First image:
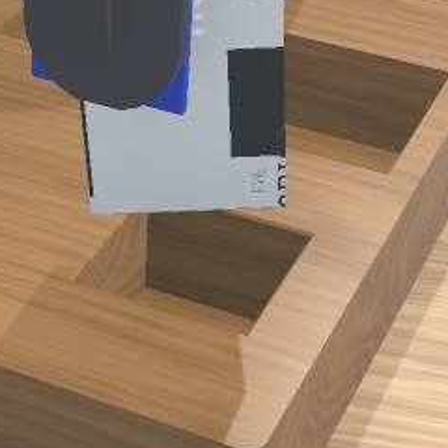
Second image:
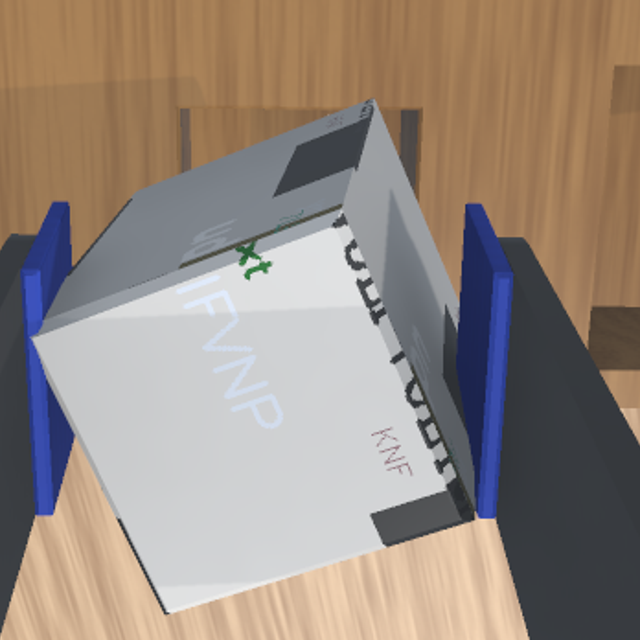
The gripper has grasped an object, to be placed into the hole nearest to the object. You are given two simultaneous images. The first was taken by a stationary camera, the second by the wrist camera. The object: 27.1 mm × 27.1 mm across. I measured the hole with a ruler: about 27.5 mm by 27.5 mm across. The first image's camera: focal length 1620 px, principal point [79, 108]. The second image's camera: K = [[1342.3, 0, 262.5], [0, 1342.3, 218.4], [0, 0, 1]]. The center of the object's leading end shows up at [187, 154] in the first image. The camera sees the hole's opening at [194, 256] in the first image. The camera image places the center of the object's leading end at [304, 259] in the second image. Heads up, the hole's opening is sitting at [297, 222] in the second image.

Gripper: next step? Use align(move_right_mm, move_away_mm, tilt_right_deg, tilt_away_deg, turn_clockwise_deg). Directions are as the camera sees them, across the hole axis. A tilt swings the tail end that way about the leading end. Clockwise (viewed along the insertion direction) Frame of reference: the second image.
align(-0.5, 2.2, 8, 3, 24)
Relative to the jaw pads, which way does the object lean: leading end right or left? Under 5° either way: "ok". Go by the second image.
Right
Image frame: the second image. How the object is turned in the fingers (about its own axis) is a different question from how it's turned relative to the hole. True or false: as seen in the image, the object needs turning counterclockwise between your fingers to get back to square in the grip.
False
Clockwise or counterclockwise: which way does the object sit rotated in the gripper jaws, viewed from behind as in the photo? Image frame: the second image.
Counterclockwise
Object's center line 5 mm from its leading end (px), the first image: [185, 127]
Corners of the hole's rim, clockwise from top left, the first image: [149, 188], [311, 234], [245, 333], [72, 279]
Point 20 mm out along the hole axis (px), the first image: [201, 144]
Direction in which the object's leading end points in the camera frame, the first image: [0.08, 0.80, 0.59]
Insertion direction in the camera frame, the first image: [-0.02, 0.86, 0.51]
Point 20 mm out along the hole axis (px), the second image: [301, 287]
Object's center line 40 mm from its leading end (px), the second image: [247, 425]
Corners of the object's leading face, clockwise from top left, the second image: [147, 193], [370, 106], [461, 325], [243, 400]
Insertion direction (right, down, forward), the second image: [0.00, -0.34, 0.94]
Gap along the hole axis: 17.4 mm
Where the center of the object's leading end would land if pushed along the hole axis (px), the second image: [300, 204]
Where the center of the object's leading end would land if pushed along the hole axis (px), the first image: [181, 251]
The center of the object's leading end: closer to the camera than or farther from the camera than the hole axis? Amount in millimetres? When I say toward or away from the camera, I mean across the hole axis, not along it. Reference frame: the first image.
Farther, 1.1 mm
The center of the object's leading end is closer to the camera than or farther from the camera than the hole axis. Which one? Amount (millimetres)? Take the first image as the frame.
Farther, 1.1 mm
